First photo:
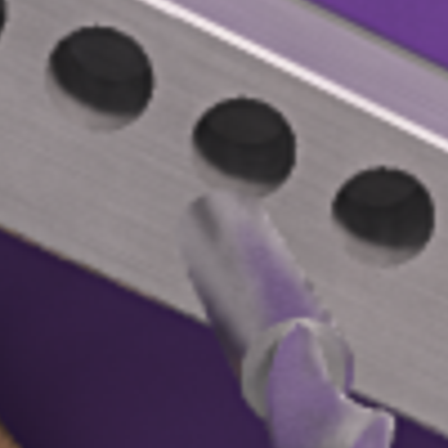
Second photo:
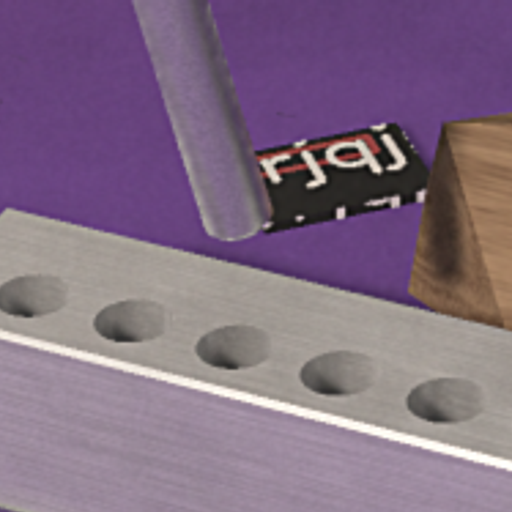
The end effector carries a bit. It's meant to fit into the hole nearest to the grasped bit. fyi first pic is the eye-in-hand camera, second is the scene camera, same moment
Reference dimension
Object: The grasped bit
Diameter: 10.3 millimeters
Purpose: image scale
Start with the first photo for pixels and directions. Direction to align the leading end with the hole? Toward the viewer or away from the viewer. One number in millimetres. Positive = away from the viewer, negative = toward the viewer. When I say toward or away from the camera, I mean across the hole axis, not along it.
-4.1
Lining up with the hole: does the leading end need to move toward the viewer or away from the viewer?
Toward
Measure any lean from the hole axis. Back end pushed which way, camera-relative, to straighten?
Away from the camera.
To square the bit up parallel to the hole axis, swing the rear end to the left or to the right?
Left
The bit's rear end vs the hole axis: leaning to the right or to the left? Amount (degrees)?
11° right
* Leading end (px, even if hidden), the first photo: (221, 234)
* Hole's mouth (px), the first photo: (243, 149)
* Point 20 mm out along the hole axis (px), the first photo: (237, 201)
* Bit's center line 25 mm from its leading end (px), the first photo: (264, 311)
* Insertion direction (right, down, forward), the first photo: [-0.04, -0.40, 0.92]
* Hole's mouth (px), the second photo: (236, 346)
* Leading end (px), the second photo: (240, 224)
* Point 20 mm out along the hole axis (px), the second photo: (227, 232)
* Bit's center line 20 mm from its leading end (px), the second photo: (204, 109)
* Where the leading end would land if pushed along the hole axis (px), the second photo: (248, 332)
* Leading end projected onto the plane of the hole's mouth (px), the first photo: (228, 182)
